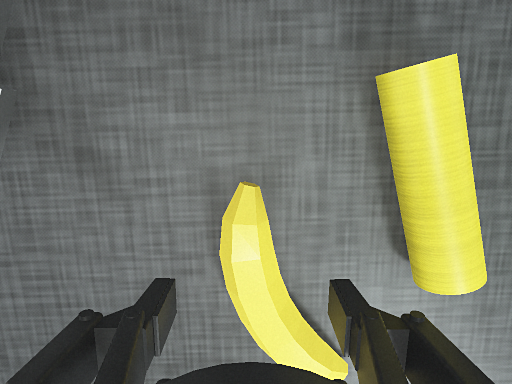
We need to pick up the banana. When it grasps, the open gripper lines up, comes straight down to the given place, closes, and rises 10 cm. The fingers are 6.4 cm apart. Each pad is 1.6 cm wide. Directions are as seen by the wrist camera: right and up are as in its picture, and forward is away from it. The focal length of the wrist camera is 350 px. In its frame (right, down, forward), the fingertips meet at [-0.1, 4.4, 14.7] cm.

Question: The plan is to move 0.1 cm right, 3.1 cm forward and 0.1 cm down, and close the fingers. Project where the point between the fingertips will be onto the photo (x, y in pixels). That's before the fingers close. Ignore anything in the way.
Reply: [255, 279]

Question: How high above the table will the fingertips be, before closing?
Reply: 0.9 cm

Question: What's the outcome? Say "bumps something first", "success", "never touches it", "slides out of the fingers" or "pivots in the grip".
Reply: success

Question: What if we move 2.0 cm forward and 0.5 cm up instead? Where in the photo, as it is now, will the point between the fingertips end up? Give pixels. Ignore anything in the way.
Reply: [252, 273]
